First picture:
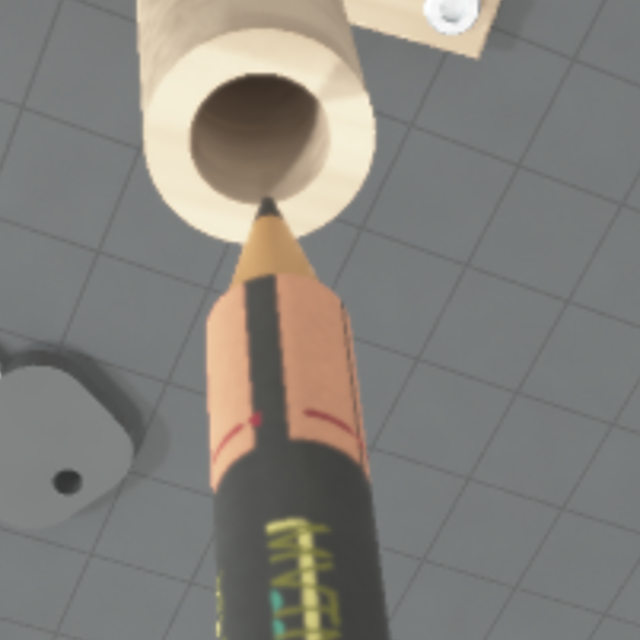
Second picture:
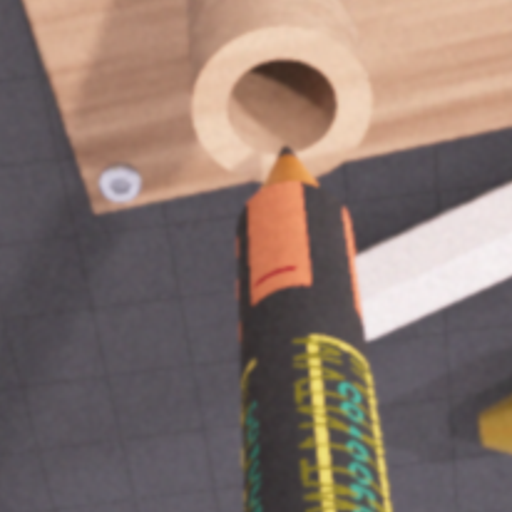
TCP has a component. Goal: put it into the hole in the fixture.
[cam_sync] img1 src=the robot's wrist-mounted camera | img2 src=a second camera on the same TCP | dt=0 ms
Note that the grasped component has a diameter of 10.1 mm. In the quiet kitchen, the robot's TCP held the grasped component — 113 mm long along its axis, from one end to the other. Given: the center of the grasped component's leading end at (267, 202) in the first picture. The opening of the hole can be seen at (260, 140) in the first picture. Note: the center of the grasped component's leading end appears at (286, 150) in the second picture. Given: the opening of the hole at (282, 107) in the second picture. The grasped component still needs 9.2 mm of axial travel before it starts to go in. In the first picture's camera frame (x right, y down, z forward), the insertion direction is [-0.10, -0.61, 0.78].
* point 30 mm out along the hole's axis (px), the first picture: (290, 333)
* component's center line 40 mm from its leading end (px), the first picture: (298, 562)
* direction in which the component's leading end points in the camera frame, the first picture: [-0.07, -0.70, 0.72]
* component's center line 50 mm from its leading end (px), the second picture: (313, 456)
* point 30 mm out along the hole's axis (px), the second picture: (305, 283)
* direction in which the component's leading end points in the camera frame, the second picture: [-0.07, -0.53, 0.85]
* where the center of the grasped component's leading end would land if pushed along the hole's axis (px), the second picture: (279, 101)
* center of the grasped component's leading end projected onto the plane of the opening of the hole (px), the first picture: (259, 148)

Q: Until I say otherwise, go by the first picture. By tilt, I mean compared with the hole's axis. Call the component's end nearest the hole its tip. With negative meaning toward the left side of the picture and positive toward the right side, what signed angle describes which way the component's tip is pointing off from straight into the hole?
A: +2°

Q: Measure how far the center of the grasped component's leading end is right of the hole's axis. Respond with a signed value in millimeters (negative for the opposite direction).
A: -0.2

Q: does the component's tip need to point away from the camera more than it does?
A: yes

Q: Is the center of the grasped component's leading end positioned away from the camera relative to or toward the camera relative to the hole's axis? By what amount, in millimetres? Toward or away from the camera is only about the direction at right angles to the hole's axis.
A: away, 0.7 mm

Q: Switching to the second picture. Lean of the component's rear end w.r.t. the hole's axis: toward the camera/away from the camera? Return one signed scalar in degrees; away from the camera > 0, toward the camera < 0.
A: -6

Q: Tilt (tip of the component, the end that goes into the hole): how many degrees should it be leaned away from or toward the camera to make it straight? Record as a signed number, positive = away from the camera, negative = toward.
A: -6°
